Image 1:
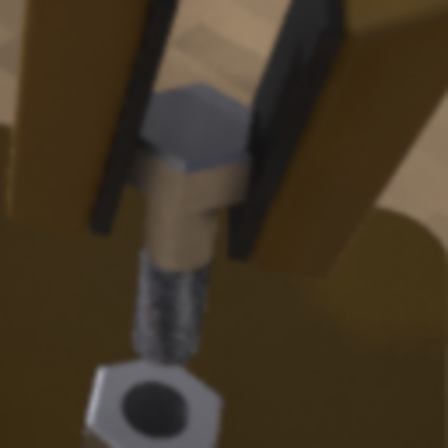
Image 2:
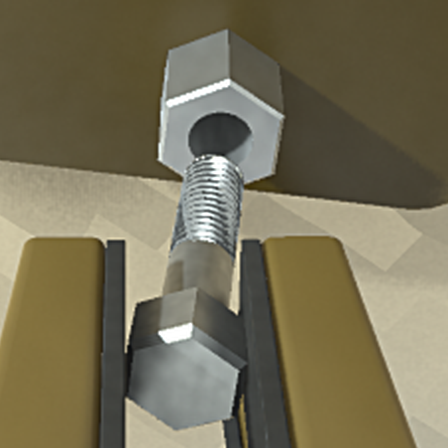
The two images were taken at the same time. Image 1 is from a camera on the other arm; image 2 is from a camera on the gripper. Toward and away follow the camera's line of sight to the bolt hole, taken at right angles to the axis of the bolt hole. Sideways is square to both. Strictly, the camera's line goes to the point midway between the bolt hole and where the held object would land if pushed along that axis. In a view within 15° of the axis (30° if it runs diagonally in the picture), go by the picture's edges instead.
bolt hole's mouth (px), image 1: (156, 409)
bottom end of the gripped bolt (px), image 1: (165, 343)
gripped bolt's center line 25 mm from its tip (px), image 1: (191, 147)
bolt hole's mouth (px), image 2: (220, 140)
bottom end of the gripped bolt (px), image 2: (214, 179)
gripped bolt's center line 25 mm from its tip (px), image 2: (186, 359)
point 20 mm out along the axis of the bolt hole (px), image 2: (222, 263)
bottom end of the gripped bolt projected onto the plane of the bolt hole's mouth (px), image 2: (213, 129)
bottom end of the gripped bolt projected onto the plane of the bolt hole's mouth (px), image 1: (149, 398)

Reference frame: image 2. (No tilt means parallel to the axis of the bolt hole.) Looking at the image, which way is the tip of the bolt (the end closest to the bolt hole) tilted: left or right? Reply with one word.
right

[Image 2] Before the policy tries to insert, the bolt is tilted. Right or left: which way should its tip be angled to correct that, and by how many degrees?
Left, 5 degrees

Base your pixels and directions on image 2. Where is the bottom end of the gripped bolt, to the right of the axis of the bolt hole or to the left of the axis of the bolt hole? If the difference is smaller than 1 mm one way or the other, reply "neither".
neither

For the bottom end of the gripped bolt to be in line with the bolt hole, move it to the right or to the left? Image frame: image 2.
right

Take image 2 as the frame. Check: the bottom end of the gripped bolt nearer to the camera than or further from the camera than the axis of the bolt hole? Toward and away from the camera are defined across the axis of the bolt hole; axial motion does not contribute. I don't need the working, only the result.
nearer

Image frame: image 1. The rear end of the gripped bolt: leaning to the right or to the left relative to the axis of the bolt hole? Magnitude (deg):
left, 5°
